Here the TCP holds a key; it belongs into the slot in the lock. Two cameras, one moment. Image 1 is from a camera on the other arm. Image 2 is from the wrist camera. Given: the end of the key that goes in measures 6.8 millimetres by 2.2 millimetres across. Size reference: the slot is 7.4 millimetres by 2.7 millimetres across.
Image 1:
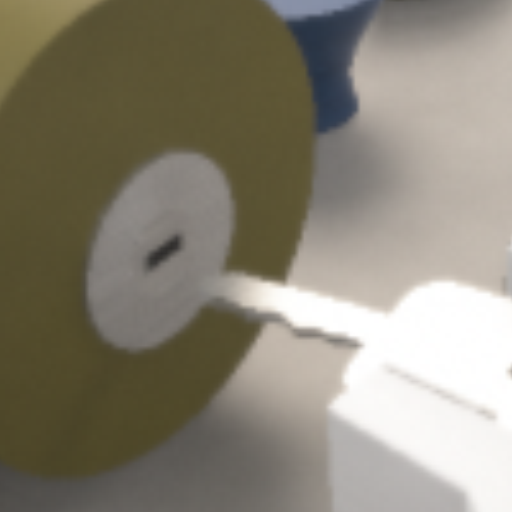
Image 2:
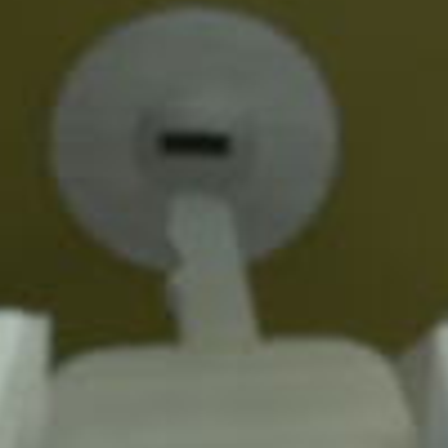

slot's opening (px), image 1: (163, 252)
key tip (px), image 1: (204, 286)
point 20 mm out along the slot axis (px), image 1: (277, 299)
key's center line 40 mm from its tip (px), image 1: (462, 363)
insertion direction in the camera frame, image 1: [-0.87, -0.33, 0.37]
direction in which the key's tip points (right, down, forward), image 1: [-0.92, -0.26, 0.28]
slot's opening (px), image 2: (194, 143)
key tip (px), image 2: (190, 203)
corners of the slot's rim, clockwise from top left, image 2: (158, 129), (231, 132), (230, 157), (157, 154)
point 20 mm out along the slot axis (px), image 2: (182, 237)
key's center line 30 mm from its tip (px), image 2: (219, 378)
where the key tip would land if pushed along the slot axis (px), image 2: (194, 173)
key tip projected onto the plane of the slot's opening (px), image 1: (167, 270)
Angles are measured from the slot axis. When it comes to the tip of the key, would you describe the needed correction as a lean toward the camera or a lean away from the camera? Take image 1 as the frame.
Away
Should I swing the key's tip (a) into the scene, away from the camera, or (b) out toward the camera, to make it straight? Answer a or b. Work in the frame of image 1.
a
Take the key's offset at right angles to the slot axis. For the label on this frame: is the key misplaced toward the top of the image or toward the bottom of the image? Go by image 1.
Bottom
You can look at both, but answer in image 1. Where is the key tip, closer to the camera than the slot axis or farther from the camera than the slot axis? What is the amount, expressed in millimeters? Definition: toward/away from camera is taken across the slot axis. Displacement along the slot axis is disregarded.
farther, 2.4 mm
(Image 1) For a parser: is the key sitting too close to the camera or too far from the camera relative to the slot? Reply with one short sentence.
It is too far from the camera.
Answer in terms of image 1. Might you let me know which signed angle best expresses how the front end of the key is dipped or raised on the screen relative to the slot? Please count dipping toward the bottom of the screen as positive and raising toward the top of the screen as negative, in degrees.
+6°
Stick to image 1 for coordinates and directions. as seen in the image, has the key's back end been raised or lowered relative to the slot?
it's been raised.
